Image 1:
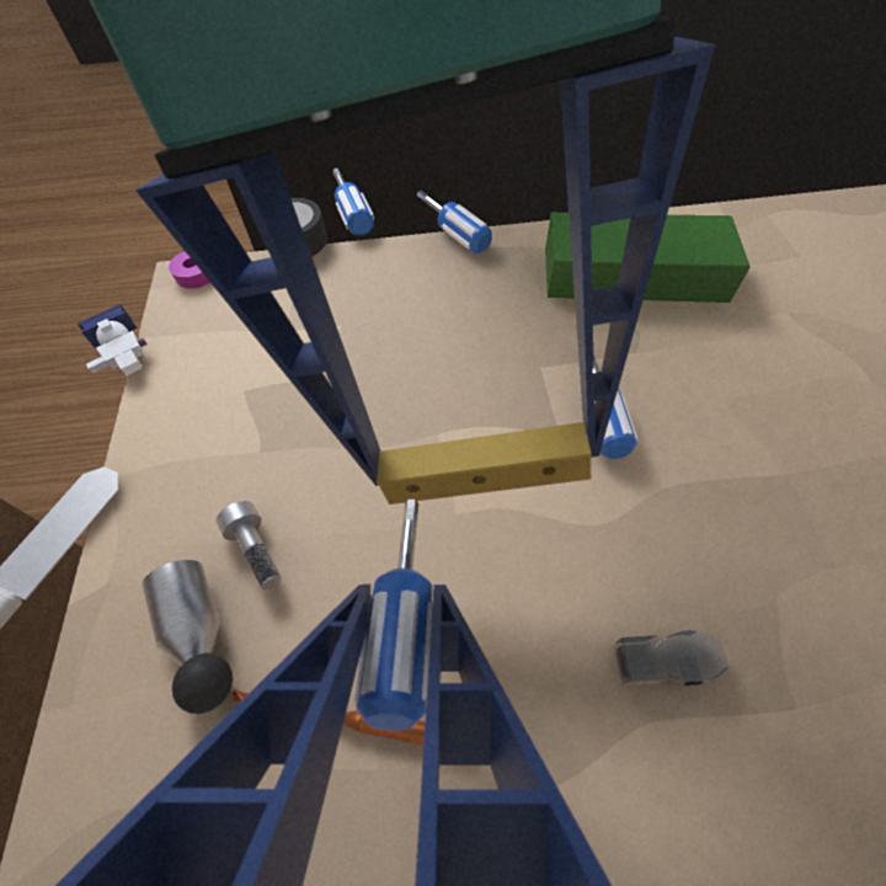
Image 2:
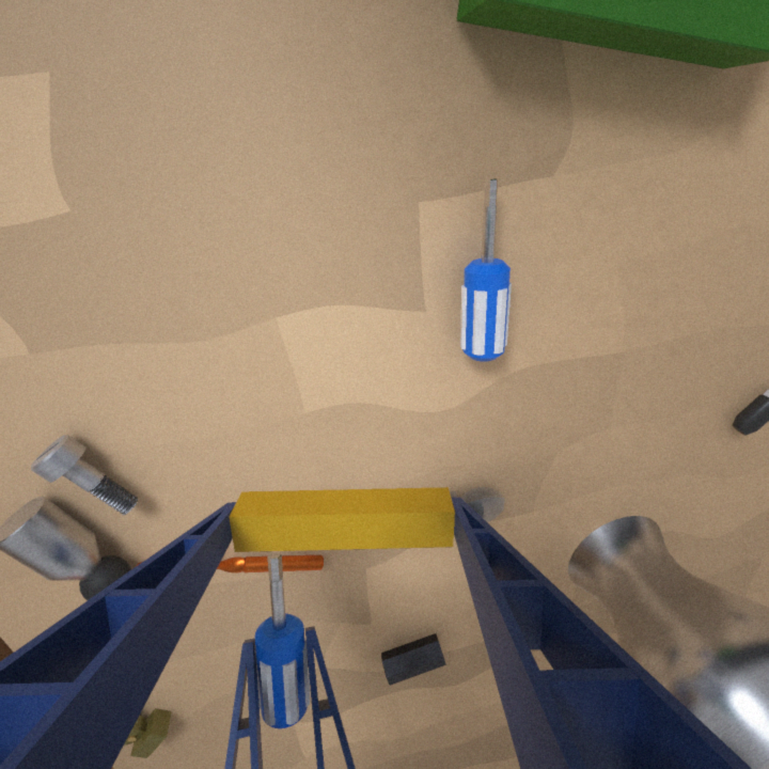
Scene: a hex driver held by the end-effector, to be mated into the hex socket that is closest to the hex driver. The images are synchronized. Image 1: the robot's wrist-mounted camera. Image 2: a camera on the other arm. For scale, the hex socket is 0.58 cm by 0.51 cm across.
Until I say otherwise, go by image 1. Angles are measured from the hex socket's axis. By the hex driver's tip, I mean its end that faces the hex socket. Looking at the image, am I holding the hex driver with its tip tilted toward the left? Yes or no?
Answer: No
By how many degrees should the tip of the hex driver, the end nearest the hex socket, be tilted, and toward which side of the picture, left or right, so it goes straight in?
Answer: 3° to the left
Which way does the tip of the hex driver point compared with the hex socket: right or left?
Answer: Right
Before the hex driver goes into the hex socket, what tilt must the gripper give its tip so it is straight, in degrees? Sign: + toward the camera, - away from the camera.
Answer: +5°
